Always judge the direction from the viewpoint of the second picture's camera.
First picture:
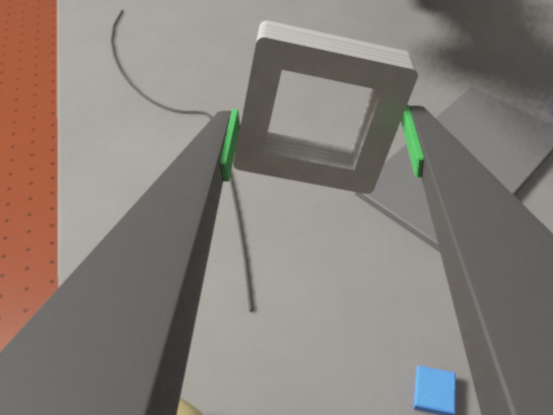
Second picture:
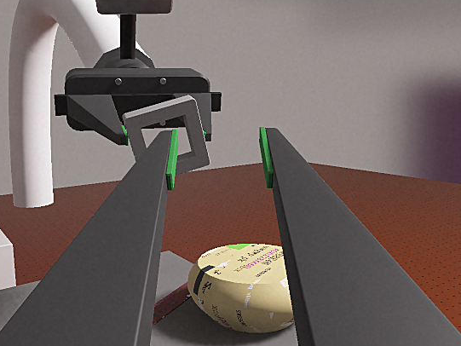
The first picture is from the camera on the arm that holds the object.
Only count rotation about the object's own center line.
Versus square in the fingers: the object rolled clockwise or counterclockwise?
Counterclockwise
